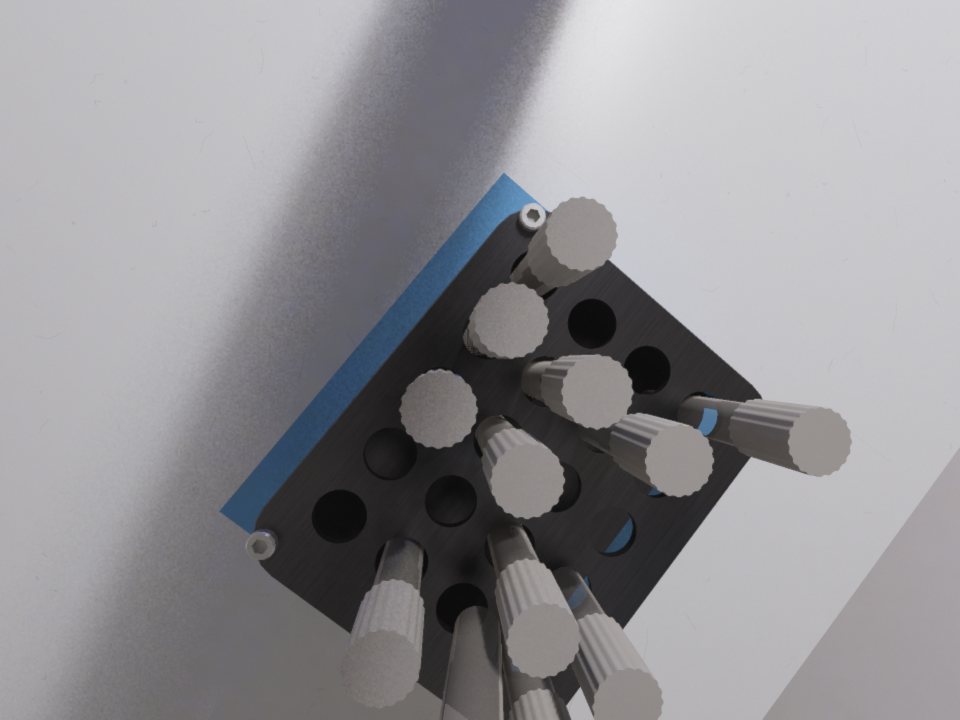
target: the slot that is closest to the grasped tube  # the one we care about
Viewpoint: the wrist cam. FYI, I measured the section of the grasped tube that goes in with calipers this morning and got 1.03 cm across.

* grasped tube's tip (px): (477, 627)
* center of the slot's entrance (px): (462, 608)
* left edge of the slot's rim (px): (435, 613)
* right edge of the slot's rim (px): (487, 604)
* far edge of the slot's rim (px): (464, 634)
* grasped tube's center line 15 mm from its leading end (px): (474, 676)
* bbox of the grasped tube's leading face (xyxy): [457, 606, 498, 649]
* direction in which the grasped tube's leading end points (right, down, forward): [0.04, 0.08, 1.00]
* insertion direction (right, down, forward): [-0.10, 0.00, 1.00]
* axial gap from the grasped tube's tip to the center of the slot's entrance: 11.2 mm
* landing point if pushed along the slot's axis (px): (473, 597)

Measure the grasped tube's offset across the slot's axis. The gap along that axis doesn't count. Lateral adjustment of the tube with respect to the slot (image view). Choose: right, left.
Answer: Left

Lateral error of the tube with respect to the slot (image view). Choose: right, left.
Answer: Right

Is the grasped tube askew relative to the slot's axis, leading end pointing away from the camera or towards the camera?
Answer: away

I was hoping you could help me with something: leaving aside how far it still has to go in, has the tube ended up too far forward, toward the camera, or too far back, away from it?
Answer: forward

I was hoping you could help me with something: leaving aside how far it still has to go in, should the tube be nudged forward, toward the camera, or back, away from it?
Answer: back
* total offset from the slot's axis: 4.0 mm
